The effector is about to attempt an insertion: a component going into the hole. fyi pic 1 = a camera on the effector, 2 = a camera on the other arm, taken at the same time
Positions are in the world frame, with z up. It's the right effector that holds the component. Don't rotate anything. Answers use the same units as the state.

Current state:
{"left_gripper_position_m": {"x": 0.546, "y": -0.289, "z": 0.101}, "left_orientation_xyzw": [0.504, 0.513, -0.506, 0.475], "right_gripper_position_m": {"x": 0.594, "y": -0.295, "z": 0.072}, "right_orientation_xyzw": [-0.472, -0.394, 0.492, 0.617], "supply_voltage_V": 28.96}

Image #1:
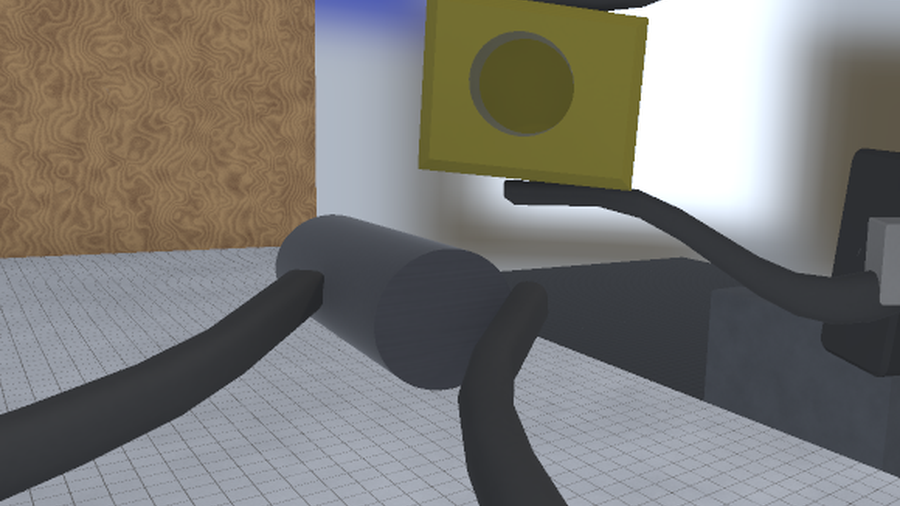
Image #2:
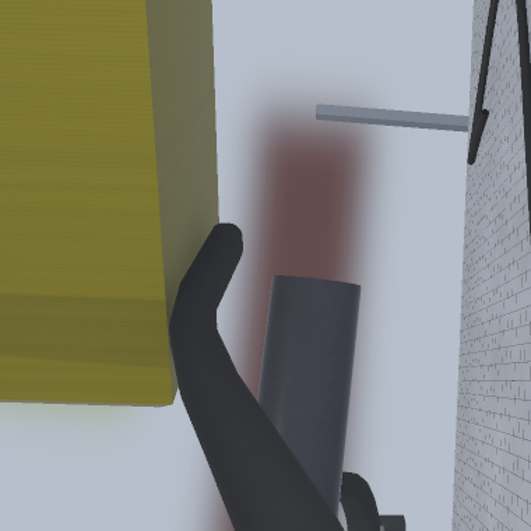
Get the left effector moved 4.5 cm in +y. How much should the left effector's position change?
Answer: {"x": 0.000, "y": 0.045, "z": 0.000}
